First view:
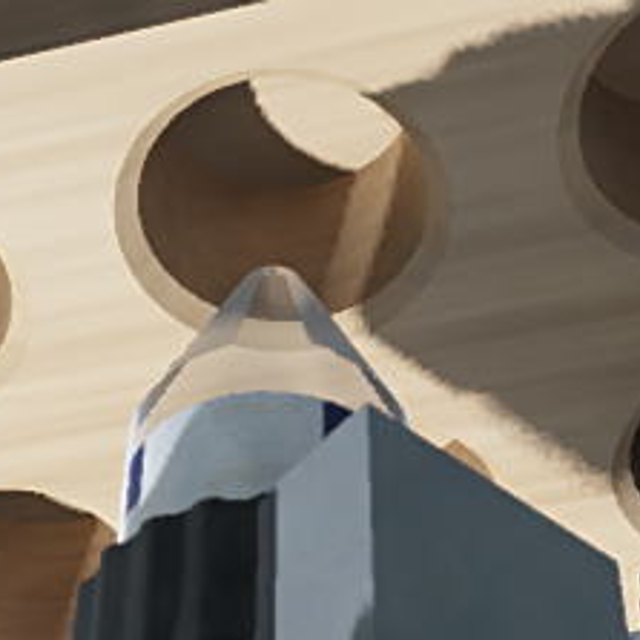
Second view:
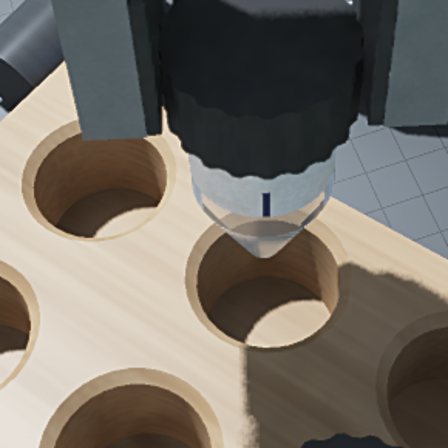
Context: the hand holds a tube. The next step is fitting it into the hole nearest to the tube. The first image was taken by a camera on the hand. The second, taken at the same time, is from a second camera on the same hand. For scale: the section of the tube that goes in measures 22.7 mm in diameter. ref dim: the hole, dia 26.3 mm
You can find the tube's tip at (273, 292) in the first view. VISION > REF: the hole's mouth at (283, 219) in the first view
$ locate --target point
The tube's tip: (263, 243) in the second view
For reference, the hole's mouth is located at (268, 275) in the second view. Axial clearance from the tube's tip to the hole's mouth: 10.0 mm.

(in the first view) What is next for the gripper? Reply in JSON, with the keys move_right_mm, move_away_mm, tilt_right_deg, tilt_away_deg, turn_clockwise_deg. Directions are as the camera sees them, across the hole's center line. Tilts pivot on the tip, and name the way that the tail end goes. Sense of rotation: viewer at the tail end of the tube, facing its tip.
{"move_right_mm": 0.8, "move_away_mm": -0.3, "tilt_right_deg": 0, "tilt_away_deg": 0, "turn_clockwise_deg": 0}
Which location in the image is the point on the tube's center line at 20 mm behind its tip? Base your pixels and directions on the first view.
(270, 451)
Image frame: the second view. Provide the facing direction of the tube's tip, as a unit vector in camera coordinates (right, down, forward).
[0.02, 0.65, 0.76]
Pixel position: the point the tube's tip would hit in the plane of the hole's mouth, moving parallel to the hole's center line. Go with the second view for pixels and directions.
(264, 273)
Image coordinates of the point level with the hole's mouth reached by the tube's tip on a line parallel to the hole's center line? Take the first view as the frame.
(274, 222)
